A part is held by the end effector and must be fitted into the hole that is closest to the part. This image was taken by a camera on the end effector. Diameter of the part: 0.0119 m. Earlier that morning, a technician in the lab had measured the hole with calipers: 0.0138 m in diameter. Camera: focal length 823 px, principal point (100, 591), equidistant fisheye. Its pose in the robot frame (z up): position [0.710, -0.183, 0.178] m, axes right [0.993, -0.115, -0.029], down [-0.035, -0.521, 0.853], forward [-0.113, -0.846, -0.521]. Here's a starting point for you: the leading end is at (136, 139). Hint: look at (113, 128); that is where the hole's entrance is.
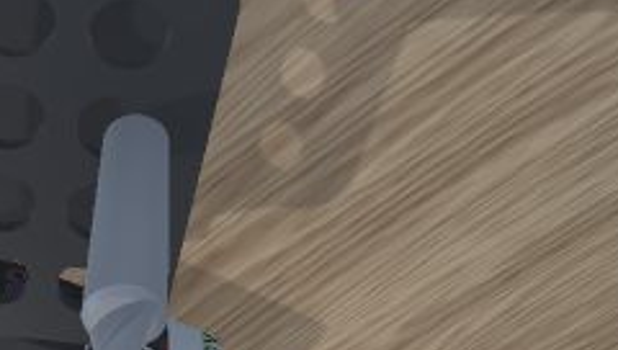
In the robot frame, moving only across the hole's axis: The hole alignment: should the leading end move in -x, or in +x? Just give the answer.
-x

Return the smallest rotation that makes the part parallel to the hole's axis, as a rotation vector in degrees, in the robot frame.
[-2, 2, 0]

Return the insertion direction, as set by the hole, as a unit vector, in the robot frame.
[0.00, 0.00, -1.00]

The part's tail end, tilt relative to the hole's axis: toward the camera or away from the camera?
Away

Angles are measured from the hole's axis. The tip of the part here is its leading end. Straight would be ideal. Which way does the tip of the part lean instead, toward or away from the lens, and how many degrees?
Toward the lens, 2°

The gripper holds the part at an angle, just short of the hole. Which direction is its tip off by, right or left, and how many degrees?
Right, 2 degrees

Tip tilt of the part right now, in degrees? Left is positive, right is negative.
-2°

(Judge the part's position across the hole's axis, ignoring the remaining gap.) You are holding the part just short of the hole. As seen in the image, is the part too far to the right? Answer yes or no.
Yes

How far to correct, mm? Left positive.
4.2 mm

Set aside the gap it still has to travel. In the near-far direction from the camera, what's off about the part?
It's too far from the camera.

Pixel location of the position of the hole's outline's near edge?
(113, 96)

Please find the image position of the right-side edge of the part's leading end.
(162, 140)

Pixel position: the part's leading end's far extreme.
(135, 160)

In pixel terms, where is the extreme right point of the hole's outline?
(151, 129)

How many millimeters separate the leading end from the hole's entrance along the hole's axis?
0.4 mm

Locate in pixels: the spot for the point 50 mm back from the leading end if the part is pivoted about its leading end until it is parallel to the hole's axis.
(137, 301)

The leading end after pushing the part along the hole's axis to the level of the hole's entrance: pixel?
(136, 138)

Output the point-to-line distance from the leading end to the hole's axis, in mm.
4.7 mm
